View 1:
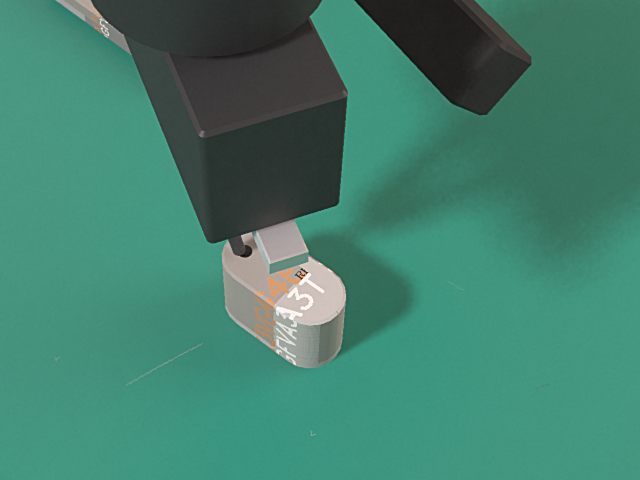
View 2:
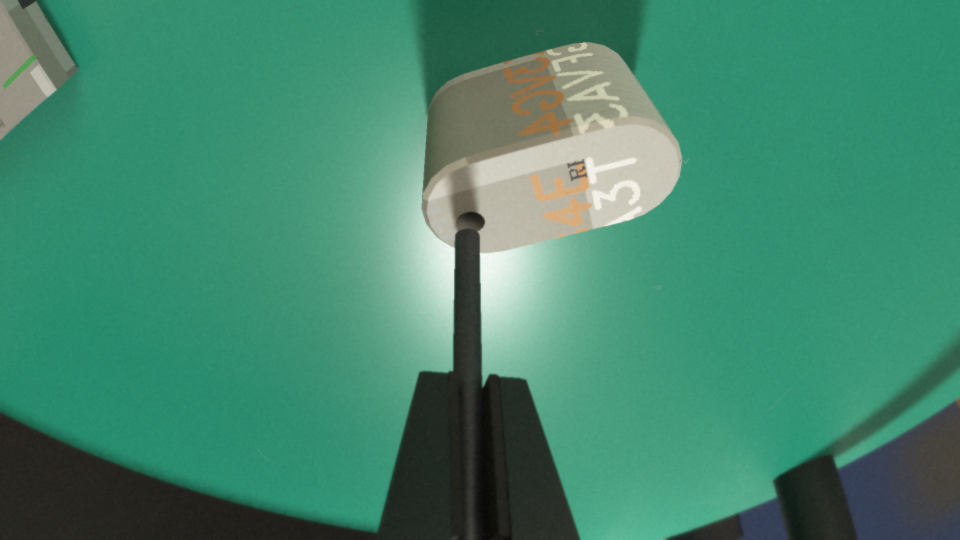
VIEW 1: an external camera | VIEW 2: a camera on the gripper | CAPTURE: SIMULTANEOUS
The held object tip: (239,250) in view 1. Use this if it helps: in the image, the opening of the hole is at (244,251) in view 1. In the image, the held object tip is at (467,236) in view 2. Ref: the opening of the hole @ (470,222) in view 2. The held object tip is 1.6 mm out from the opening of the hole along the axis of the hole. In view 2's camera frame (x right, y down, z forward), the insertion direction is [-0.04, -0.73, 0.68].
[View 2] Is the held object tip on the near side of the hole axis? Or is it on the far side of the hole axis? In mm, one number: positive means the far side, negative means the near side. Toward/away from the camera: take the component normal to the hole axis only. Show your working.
View 2: tip at (467,236), hole at (470,222)
View 1: tip at (239,250), hole at (244,251)
Let g be the gap along the axis, d the offset away from view 2's camera, and s the offset to the right in view 2
s ≈ -0.7 mm
In view 2 it looks 2.4 mm out along the axis: 0.68 g + 0.74 d = 2.4
In view 1 it looks 0.5 mm out along the axis: 0.53 g - 0.44 d - 0.73 s = 0.5
Solving: g = 1.5 mm, d = 1.9 mm
=> 1.9
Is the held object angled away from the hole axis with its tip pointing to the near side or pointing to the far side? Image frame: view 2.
near side
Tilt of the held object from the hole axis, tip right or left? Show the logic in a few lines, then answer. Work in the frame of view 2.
Tip at (467,236)
50 mm back along its center line: (468,538)
If it were straight, that would be at (480,531)
The difference has a component of 13.6 px left
At about 7.88 px/mm, that's 13.6 / 7.88 = 1.7 mm
Its tail end leans asin(1.7 / 50) = 2° that way, so its tip points right
=> right
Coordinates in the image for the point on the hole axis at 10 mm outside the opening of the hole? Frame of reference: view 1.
(244,235)
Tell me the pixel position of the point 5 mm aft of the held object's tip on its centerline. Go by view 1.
(236,242)
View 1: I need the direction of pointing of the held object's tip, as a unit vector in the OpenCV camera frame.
[0.13, 0.48, 0.87]
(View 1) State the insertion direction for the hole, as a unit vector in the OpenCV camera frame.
[-0.02, 0.54, 0.84]
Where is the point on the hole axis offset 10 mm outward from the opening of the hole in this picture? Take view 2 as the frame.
(472,264)
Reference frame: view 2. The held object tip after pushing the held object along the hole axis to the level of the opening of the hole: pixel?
(467,230)
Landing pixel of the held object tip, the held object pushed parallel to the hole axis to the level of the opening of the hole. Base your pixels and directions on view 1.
(239,252)
